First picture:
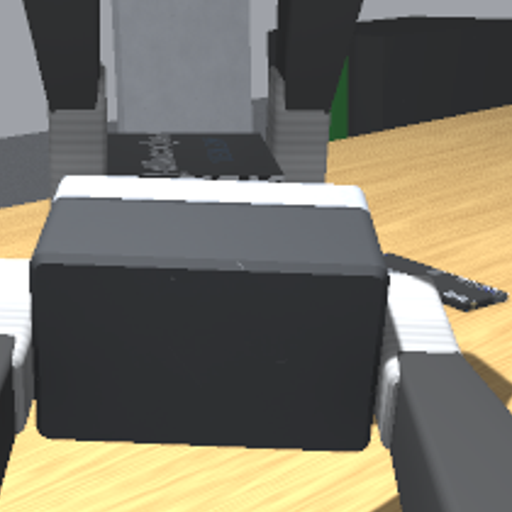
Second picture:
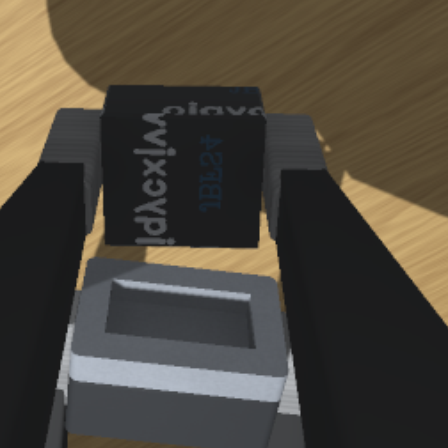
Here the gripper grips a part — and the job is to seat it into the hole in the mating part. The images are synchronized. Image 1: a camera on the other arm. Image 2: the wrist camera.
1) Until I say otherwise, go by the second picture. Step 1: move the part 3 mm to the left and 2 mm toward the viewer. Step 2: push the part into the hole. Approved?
No. That move goes the wrong way. Tilt the part's rear end 7° to the right and 5° toward the viewer, pivoting on its leading end. Shift the part 3 mm to the right and 2 mm toward the viewer. Then slide it straight in.
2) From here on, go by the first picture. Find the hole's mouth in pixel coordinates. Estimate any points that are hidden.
(208, 266)
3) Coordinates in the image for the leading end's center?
(195, 215)
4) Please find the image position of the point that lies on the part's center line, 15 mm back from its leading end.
(188, 187)
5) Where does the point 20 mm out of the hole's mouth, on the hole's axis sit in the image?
(211, 207)
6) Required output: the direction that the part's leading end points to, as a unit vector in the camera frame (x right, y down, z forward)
[0.08, 0.32, -0.94]
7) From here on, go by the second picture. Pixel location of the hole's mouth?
(181, 312)
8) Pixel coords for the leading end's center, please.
(181, 228)
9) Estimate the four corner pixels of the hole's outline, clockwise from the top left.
(112, 278), (251, 294), (255, 349), (104, 332)
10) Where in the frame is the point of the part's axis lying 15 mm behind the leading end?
(182, 160)
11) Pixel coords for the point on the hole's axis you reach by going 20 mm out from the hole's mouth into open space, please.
(193, 238)
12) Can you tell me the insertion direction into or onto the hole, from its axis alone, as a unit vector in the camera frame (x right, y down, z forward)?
[-0.11, 0.88, 0.47]
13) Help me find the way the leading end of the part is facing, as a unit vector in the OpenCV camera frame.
[0.00, 0.93, 0.38]
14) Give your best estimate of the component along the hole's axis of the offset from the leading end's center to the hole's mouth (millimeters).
21
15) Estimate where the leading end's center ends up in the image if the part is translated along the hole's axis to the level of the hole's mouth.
(169, 304)
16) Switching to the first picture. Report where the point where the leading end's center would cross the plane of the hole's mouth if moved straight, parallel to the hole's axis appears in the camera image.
(191, 276)
